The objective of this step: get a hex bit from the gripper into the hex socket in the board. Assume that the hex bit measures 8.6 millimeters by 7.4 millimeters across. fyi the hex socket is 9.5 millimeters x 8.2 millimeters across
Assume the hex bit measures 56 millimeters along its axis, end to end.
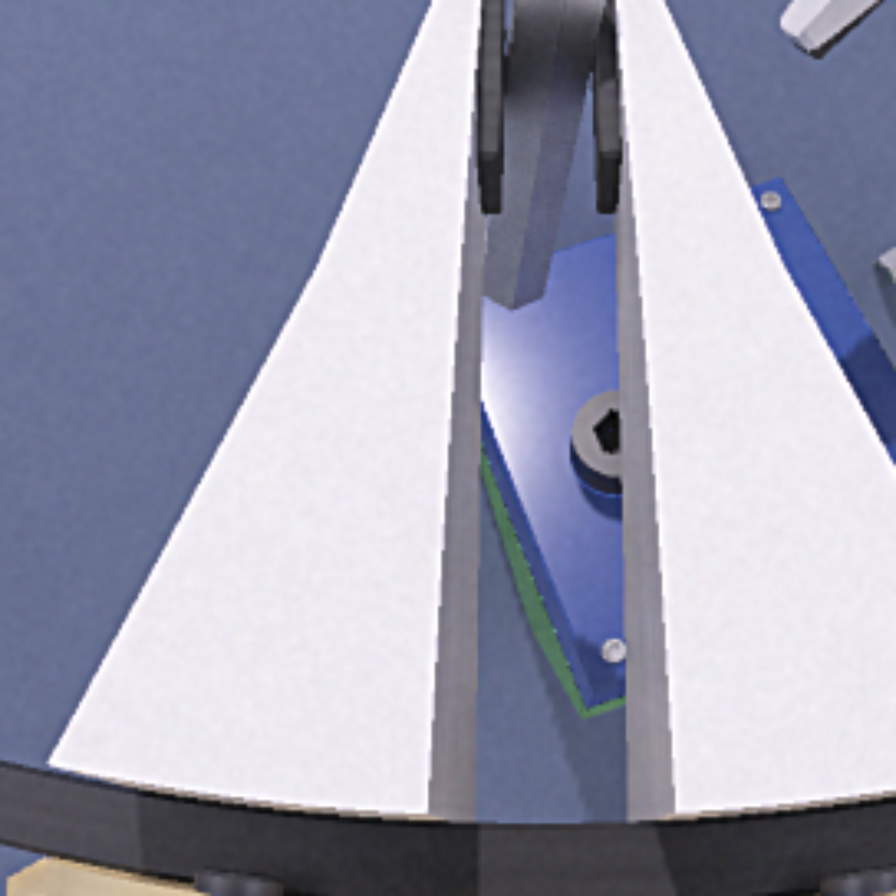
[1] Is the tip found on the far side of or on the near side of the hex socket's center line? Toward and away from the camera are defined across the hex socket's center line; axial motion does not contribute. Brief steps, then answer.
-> Tip at (511, 282), hex socket at (620, 432)
Gap along the axis ≈ 62.9 mm
Pushed straight in, it lands at (514, 459)
Its miss has a component of 36.2 px to the near side
Scale that way ≈ 5.47 px/mm
Offset = 36.2 / 5.47 = 6.6 mm
Answer: Near side

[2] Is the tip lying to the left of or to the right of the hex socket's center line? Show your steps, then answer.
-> Tip at (511, 282), hex socket at (620, 432)
Gap along the axis ≈ 62.9 mm
Pushed straight in, it lands at (514, 459)
Its miss has a component of 103.5 px left
Scale that way ≈ 6.12 px/mm
Offset = 103.5 / 6.12 = 16.9 mm
Answer: Left

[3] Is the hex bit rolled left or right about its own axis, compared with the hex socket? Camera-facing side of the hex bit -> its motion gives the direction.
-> Left

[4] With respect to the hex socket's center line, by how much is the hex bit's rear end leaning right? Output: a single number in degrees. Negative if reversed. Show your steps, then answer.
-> Tip at (511, 282)
30 mm back along its center line: (536, 129)
If it were straight, that would be at (510, 137)
The difference has a component of 25.4 px right
At about 10.19 px/mm, that's 25.4 / 10.19 = 2.5 mm
Its rear end leans asin(2.5 / 30) = 5° that way, so its tip points left
Answer: 5

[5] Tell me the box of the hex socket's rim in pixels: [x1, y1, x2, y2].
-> [593, 409, 647, 456]
